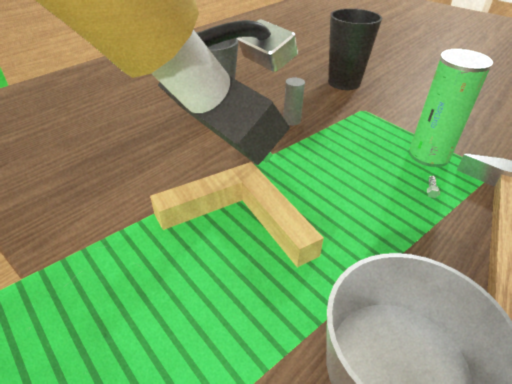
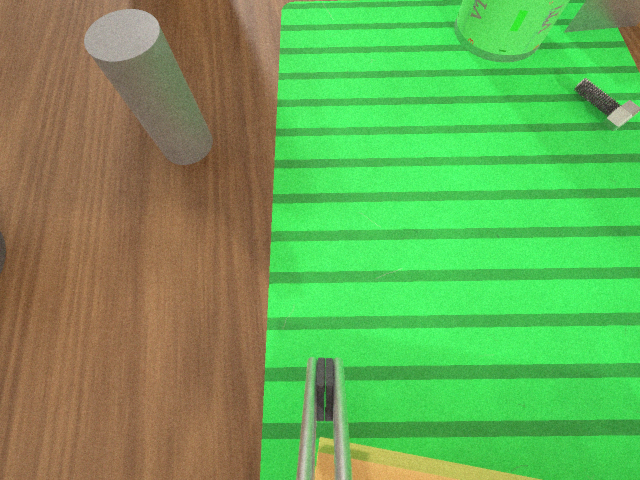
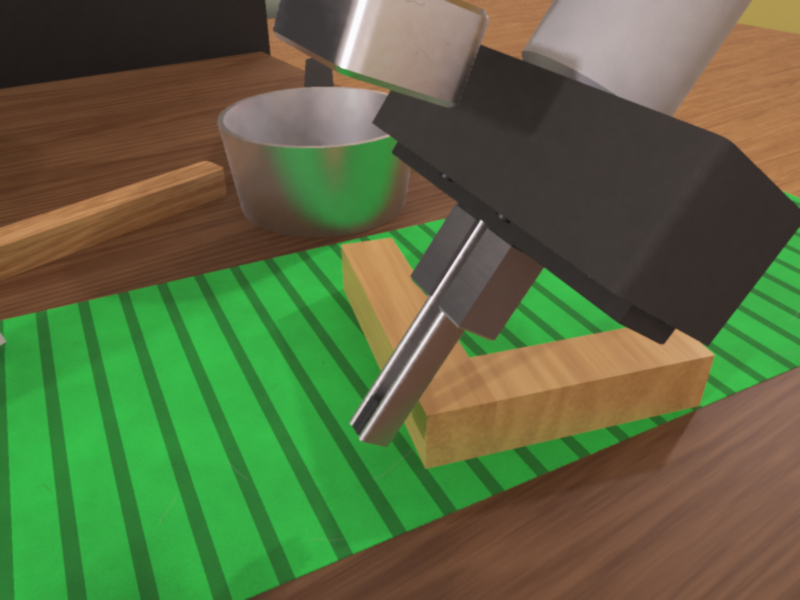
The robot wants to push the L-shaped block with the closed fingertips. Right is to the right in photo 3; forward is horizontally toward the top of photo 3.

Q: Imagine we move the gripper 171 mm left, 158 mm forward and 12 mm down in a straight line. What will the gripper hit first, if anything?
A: Nothing
